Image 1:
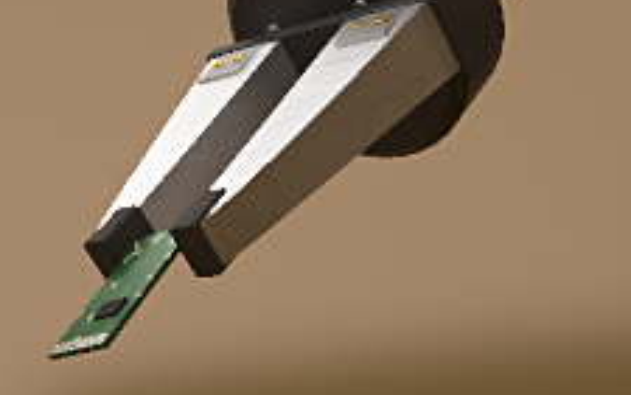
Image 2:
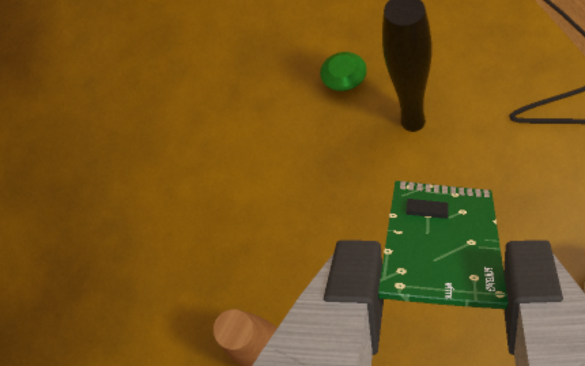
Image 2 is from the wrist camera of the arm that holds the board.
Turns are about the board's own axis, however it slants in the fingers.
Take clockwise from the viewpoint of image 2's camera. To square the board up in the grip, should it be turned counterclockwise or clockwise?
Counterclockwise
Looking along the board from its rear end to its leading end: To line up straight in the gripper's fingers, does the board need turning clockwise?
No
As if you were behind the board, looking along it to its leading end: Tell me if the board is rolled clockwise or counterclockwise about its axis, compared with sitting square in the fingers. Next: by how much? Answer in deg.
Clockwise, 7°
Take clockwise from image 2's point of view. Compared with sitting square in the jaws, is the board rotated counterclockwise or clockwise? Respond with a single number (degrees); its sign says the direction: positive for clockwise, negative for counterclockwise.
7
